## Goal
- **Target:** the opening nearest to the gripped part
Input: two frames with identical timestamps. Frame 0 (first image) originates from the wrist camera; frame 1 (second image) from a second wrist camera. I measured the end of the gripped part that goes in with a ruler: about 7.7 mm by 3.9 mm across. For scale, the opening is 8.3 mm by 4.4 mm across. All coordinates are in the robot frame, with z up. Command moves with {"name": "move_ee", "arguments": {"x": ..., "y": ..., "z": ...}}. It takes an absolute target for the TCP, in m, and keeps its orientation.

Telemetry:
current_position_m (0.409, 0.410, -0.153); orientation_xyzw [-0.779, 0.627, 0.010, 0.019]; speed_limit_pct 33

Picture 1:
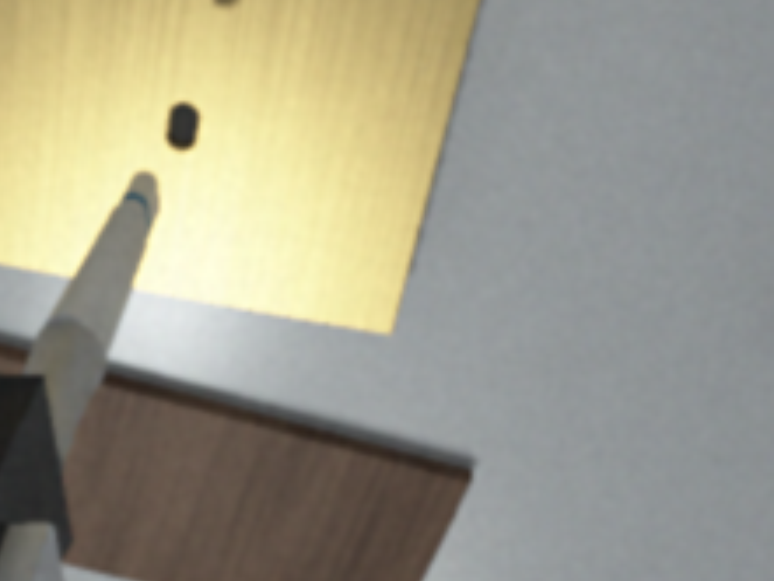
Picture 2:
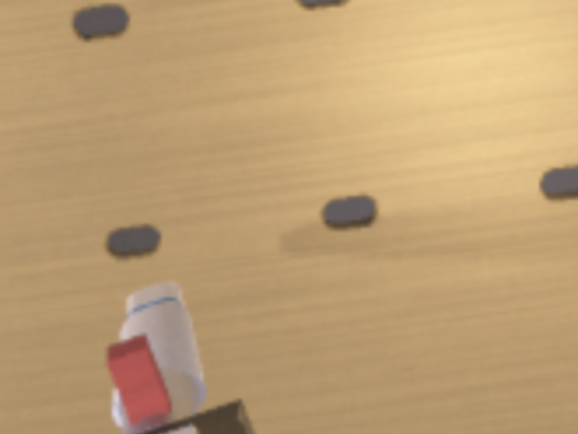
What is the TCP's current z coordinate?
-0.153
